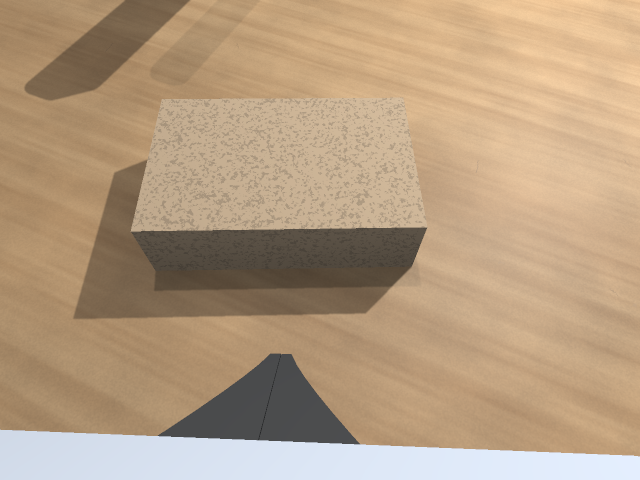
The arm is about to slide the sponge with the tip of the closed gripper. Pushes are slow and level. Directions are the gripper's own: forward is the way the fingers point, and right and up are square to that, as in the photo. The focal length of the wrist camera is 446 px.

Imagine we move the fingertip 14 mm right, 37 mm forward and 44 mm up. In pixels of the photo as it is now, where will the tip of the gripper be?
(325, 231)

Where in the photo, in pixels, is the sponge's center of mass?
(284, 181)

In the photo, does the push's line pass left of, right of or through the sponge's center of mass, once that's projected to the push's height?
Right of it

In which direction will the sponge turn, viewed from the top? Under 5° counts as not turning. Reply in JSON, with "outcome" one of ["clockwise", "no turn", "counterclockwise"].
{"outcome": "counterclockwise"}
